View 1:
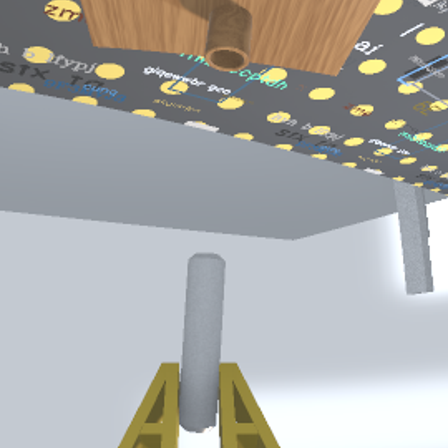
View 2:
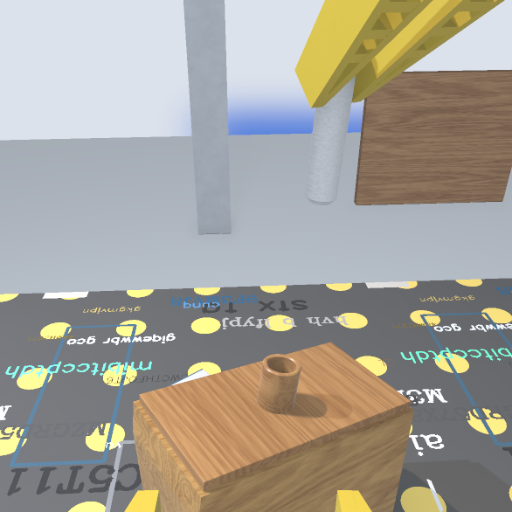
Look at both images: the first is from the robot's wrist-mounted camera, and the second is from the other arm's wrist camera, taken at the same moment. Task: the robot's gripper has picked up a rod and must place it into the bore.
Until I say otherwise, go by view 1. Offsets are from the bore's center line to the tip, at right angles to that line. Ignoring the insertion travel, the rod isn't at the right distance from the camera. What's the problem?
It's too close to the camera.

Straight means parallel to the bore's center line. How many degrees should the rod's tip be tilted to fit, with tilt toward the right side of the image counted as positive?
3.1°

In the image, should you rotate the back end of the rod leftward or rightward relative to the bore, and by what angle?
Leftward, 3.1°
